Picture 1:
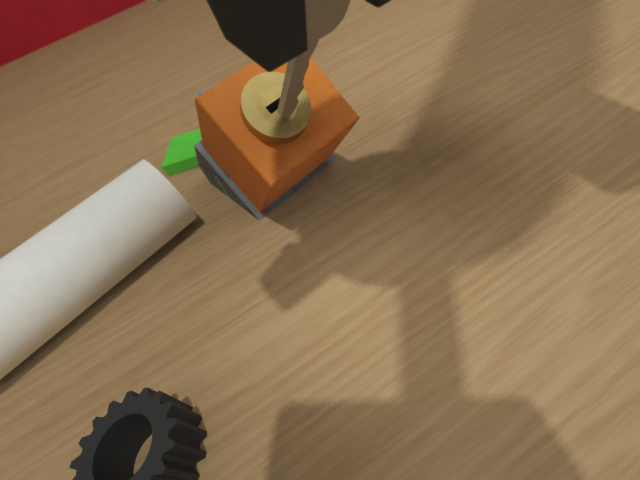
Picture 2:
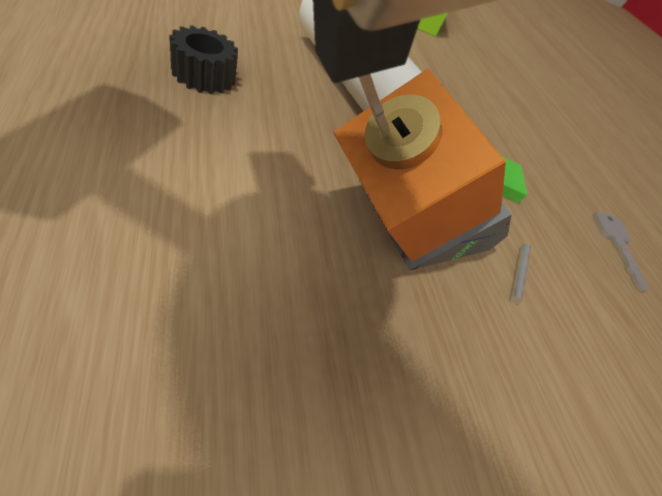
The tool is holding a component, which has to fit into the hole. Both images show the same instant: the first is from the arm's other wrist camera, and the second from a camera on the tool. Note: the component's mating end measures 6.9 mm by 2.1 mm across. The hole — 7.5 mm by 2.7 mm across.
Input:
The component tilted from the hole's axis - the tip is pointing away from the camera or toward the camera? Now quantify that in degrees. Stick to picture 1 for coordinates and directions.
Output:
1° toward
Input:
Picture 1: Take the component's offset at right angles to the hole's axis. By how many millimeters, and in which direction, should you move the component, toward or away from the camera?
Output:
2.8 mm away from the camera
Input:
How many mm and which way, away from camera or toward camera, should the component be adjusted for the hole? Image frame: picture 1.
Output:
2.8 mm away from the camera.
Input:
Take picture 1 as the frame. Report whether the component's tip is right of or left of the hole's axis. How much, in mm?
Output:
3.6 mm right
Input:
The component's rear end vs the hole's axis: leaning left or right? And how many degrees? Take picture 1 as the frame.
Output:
2° left
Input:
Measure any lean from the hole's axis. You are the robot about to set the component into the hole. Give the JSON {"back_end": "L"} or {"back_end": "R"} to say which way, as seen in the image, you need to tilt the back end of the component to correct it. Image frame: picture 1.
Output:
{"back_end": "R"}
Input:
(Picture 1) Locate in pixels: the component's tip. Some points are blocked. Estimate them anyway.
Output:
(286, 114)
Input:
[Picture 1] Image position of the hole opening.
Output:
(277, 104)
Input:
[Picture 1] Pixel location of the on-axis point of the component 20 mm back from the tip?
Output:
(297, 72)
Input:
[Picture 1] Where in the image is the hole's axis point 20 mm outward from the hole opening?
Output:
(287, 63)
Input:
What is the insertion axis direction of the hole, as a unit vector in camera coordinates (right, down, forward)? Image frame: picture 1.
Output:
[-0.27, 0.15, 0.95]
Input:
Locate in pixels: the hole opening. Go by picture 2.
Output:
(400, 127)
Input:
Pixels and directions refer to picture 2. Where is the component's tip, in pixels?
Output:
(385, 132)
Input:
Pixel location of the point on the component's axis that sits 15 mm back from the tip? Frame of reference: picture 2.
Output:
(373, 98)
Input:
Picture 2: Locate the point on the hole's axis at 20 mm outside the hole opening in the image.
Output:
(383, 79)
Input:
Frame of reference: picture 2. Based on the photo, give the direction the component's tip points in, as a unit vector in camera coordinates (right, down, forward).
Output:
[0.35, 0.30, 0.89]
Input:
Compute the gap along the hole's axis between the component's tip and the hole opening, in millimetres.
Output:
1.3
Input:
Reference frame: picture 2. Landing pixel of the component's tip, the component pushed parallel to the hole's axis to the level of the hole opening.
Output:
(386, 135)
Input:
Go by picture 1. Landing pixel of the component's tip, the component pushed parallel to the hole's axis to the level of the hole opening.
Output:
(285, 116)
